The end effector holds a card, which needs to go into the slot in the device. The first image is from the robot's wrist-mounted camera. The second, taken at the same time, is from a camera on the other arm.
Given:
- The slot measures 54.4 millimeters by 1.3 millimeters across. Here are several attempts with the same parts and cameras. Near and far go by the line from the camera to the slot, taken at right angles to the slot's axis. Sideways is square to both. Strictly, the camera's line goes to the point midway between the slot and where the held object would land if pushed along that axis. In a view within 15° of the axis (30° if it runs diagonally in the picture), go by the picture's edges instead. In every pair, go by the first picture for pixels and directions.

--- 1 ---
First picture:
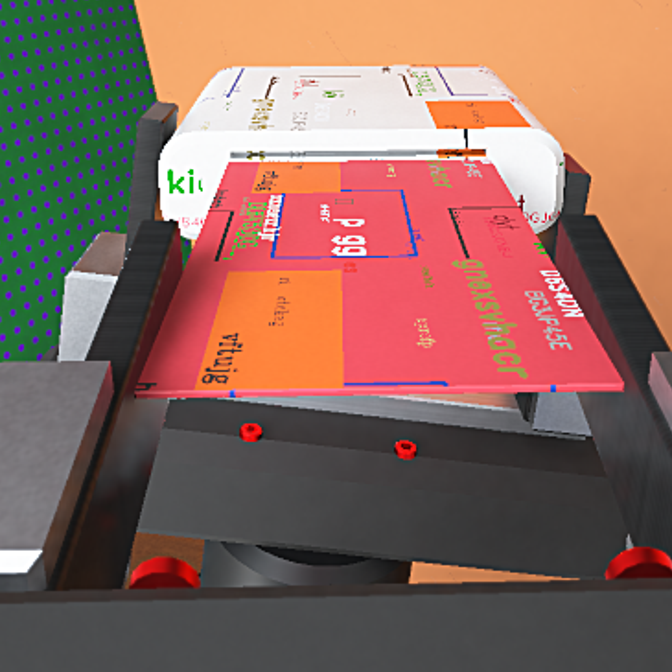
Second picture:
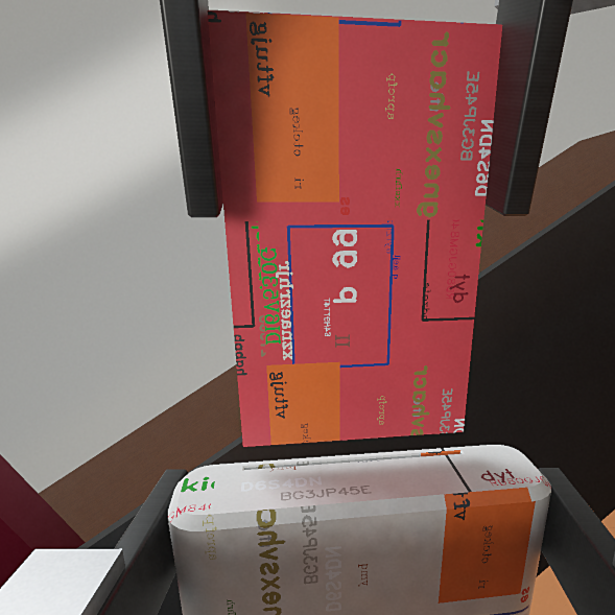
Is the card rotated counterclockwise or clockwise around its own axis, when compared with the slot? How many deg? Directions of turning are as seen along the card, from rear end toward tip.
0 degrees
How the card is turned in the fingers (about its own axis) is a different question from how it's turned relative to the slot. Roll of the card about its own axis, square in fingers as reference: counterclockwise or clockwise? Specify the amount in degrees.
0 degrees
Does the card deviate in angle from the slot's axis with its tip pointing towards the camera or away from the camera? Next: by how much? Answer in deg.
0 degrees
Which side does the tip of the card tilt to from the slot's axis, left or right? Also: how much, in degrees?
0 degrees
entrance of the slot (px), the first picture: (359, 154)
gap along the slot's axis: 6 mm

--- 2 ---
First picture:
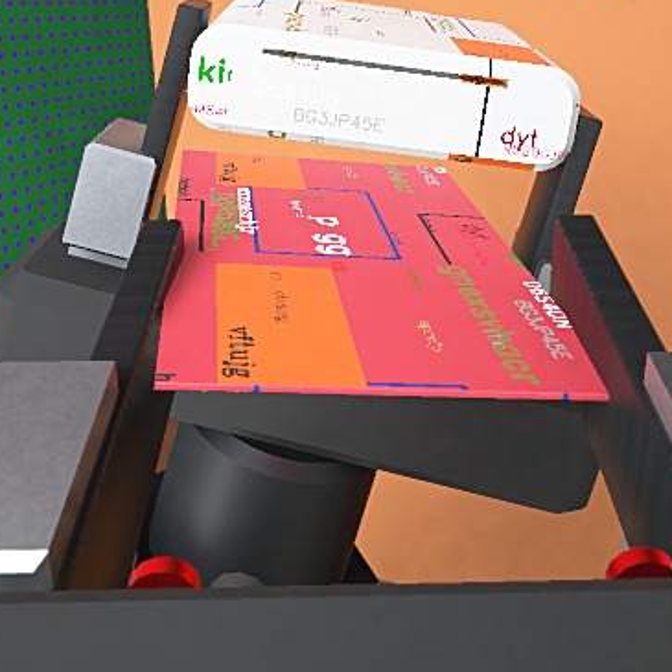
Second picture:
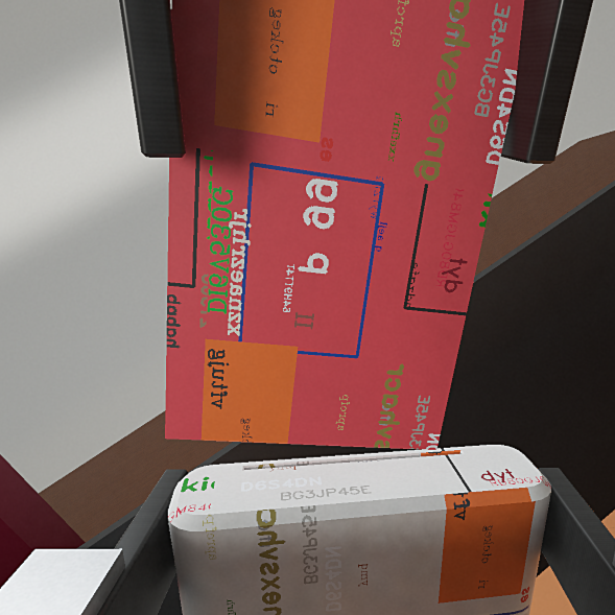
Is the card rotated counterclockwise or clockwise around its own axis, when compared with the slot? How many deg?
1 degree counterclockwise
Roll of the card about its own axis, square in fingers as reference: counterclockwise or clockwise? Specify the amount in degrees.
7 degrees clockwise
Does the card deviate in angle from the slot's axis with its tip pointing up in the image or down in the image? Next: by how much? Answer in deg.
1 degree up
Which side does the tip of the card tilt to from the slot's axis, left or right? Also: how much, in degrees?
8 degrees left
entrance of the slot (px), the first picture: (386, 67)
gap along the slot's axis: 15 mm

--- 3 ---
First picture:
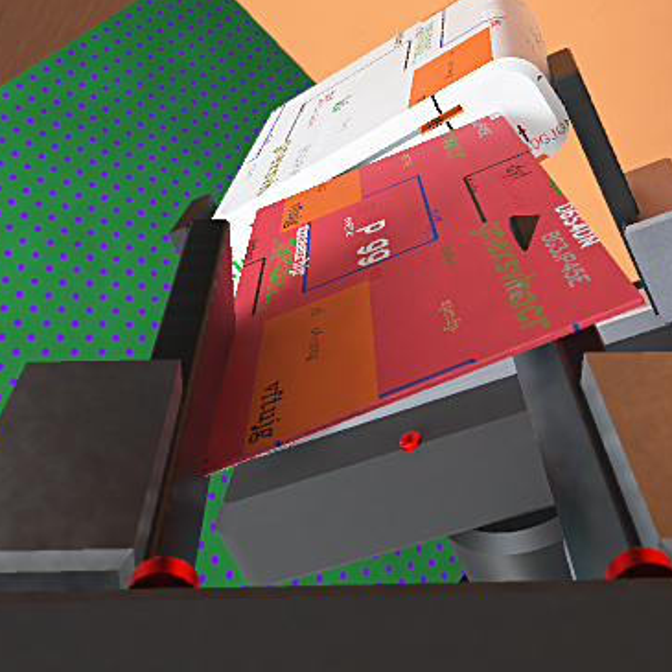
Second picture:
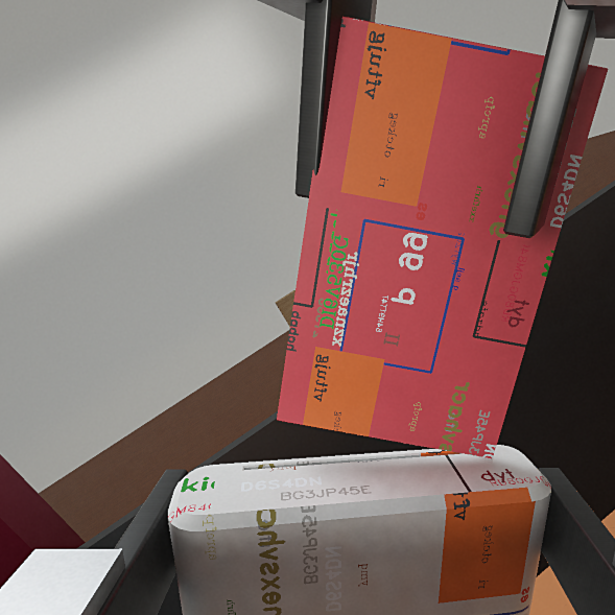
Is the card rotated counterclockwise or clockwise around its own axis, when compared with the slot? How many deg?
11 degrees clockwise
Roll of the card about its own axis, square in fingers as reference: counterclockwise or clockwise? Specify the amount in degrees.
22 degrees counterclockwise
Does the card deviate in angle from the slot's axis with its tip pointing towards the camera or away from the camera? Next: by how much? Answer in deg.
9 degrees away
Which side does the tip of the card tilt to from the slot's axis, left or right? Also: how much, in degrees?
6 degrees left
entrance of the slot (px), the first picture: (353, 169)
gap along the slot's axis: 5 mm

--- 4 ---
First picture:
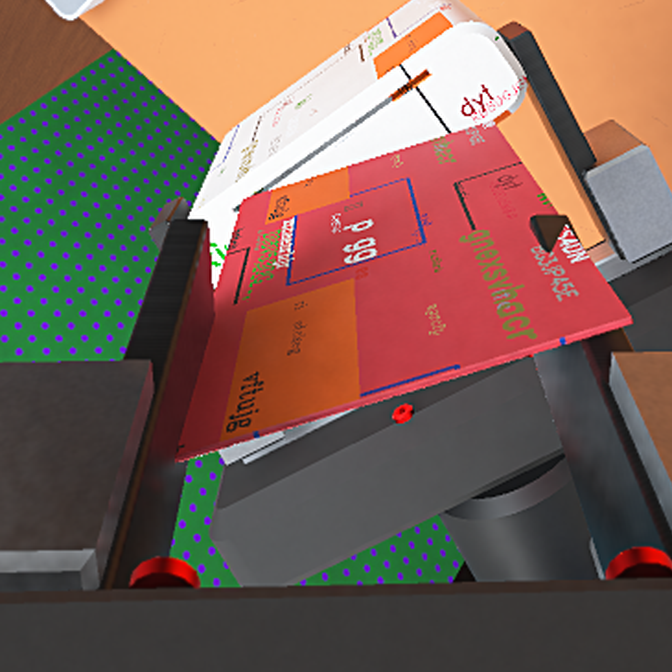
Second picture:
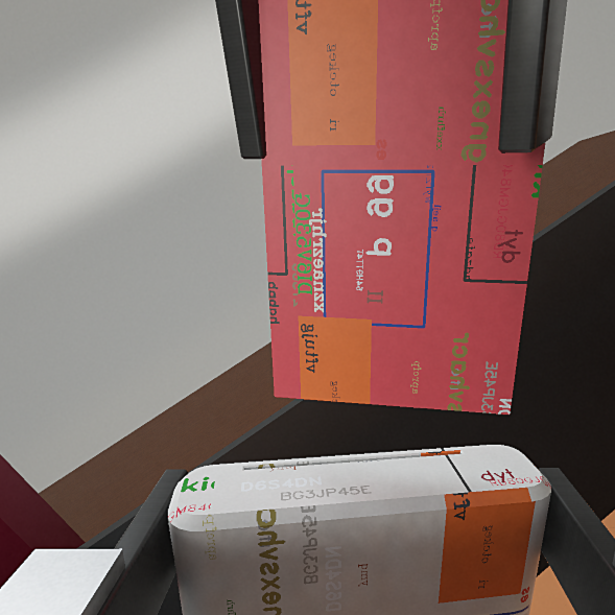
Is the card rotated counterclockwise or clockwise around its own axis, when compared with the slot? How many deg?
19 degrees clockwise
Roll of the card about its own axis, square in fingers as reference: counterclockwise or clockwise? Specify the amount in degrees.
17 degrees counterclockwise
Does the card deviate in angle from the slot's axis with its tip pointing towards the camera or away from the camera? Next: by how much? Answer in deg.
0 degrees
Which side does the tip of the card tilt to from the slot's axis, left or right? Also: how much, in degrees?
0 degrees
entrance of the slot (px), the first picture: (330, 142)
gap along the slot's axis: 16 mm

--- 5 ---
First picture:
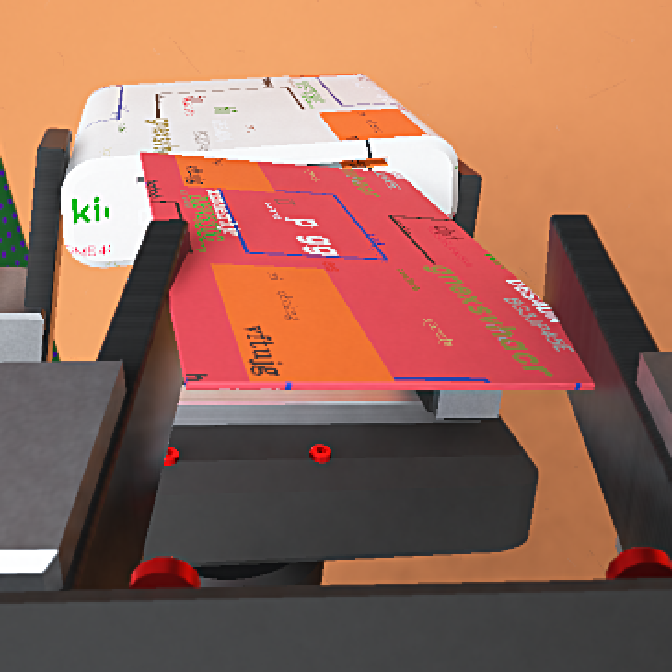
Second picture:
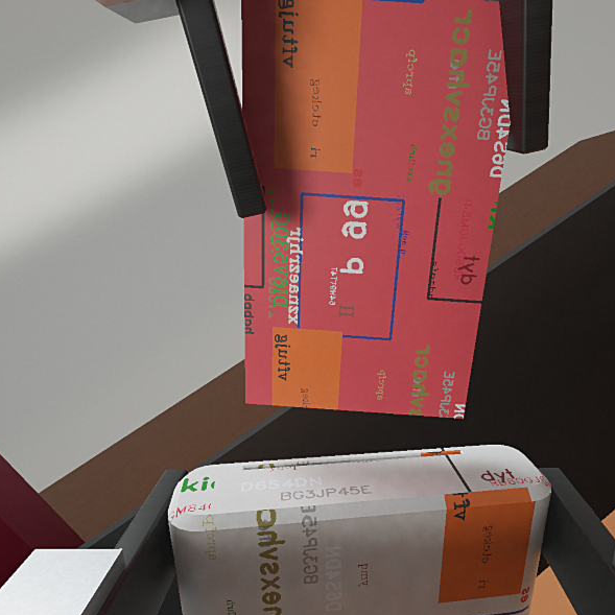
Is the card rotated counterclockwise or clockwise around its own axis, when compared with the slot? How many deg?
10 degrees clockwise
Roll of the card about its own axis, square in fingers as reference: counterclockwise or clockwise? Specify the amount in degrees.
10 degrees clockwise
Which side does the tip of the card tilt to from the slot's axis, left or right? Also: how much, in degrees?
3 degrees left
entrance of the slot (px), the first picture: (267, 170)
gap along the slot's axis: 11 mm

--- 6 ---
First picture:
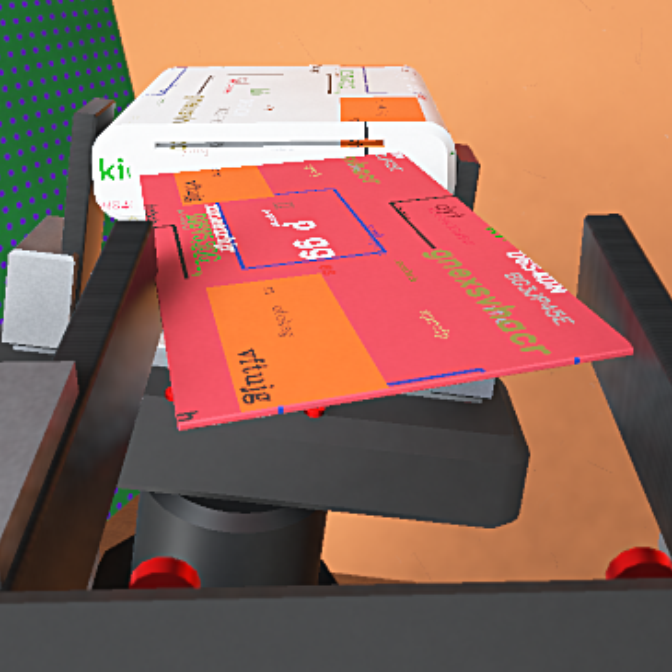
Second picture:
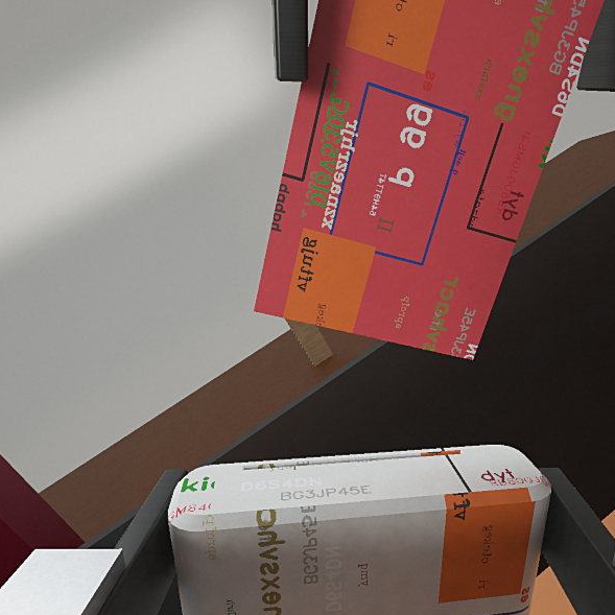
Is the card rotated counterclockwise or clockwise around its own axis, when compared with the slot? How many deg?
0 degrees
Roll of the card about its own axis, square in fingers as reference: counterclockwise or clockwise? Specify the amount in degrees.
0 degrees
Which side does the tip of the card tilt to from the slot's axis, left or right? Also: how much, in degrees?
14 degrees left
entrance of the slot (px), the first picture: (270, 144)
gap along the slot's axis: 30 mm
